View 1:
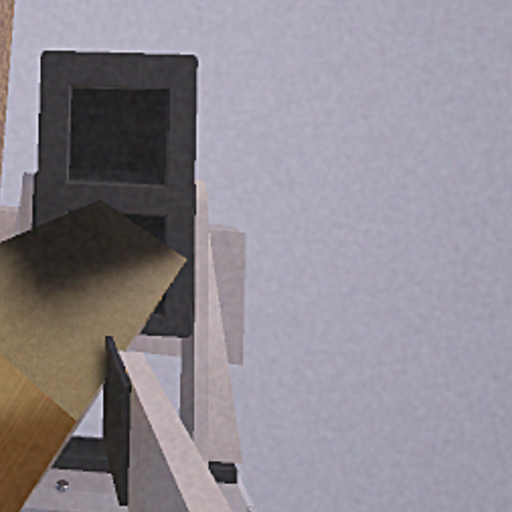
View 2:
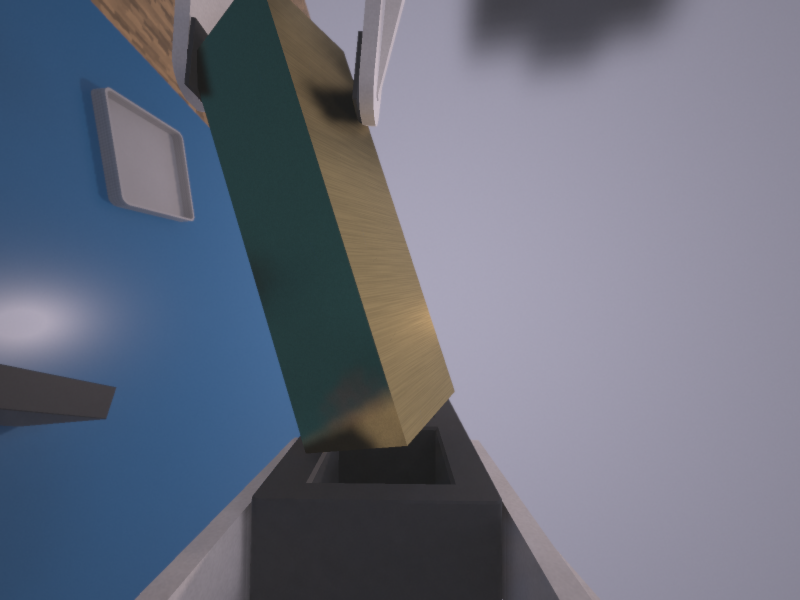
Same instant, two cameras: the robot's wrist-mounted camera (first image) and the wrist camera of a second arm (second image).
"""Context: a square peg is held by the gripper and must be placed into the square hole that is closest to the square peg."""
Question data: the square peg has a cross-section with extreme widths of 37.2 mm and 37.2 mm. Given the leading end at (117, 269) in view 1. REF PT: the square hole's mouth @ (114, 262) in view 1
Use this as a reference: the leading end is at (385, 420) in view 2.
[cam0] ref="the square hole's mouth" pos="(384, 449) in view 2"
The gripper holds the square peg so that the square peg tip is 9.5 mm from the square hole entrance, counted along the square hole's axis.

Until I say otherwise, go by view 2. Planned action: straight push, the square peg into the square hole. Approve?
Not yet. Swing the square peg's tail end 18° right and 3° towards the camera, pivoting on its leading end. Roll it 29° counterclockwise, as seen from its tail end. Then slide it straight in.
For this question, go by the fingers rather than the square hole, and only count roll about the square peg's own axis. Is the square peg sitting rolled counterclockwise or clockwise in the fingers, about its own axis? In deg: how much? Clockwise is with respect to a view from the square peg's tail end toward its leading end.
clockwise, 30°
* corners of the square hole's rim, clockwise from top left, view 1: (67, 211), (164, 216), (162, 315), (64, 308)
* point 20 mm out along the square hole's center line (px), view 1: (119, 277)
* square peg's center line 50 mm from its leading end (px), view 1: (77, 305)
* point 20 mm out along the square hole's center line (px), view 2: (385, 388)
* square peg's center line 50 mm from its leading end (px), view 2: (341, 277)
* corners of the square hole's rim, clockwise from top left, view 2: (339, 426), (435, 427), (451, 482), (310, 480)
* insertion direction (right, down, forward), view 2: [-0.01, 1.00, -0.03]
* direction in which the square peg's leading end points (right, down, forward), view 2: [0.31, 0.95, -0.06]
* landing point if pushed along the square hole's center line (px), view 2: (385, 449)
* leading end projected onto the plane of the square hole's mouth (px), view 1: (115, 262)
